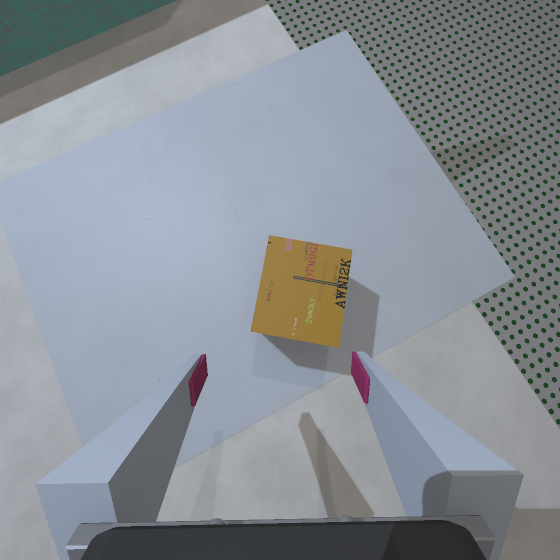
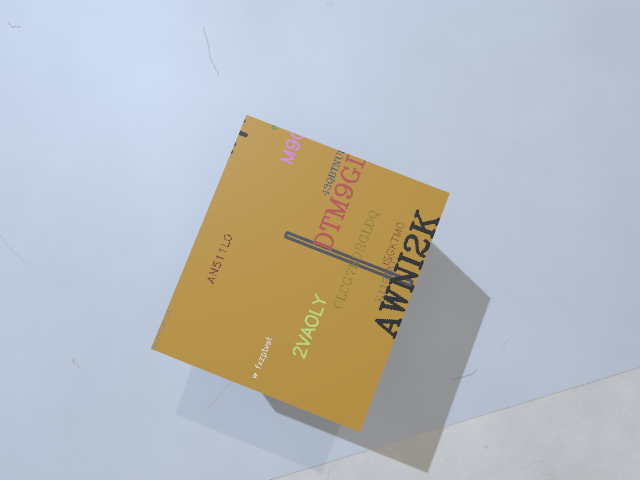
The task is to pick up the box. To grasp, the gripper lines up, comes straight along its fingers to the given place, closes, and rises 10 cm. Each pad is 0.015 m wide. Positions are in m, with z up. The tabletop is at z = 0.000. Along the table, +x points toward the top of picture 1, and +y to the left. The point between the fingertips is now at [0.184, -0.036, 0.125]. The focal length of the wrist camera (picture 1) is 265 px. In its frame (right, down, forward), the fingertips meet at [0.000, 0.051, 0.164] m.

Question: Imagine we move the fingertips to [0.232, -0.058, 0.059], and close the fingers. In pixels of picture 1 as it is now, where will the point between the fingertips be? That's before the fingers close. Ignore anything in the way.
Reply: [302, 296]

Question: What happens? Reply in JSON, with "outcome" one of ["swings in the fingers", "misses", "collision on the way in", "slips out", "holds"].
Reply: {"outcome": "holds"}

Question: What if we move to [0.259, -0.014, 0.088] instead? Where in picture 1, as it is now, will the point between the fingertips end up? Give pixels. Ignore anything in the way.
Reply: [251, 260]

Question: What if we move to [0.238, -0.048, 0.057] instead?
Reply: [291, 290]

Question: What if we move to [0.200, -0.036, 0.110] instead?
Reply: [279, 336]

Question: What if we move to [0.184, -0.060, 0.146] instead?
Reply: [322, 368]
